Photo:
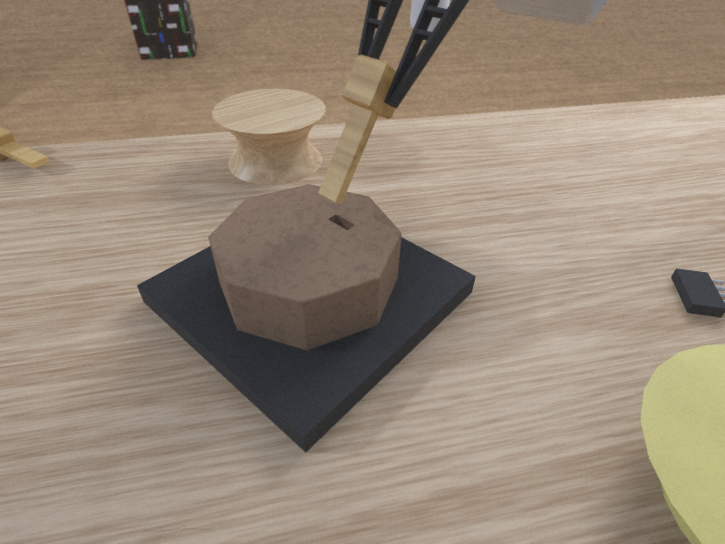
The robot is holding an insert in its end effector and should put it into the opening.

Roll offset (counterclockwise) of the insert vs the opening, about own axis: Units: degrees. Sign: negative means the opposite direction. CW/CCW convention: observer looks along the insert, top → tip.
-4

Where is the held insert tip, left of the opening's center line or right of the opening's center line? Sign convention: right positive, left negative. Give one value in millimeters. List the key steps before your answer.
Tip at [329, 198], opening at [341, 222]
Gap along the axis ≈ 12.4 mm
Pushed straight in, it lands at [330, 222]
Its miss has a component of 11.1 px left
Scale that way ≈ 2.21 px/mm
Offset = 11.1 / 2.21 = 5.0 mm
Answer: -5.0

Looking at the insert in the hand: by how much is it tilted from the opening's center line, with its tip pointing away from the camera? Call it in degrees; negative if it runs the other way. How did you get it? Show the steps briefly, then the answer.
If it were straight, the insert would be seen about 57° from end-on
It's seen about 83° from end-on
Its top leans 83 - 57 = 26° farther from the camera, so its tip points closer to the camera
Answer: -26

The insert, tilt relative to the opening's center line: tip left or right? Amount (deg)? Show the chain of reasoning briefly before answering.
Tip at [329, 198]
50 mm back along its center line: [375, 85]
If it were straight, that would be at [325, 81]
The difference has a component of 52.0 px right
At about 2.59 px/mm, that's 52.0 / 2.59 = 20.1 mm
Its top leans asin(20.1 / 50) = 24° that way, so its tip points left
Answer: Left, 24 degrees

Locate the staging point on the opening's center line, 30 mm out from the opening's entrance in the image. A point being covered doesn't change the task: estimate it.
[340, 162]

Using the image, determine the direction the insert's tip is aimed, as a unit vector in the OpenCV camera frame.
[-0.39, 0.89, 0.24]

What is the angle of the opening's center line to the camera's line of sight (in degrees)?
55 degrees
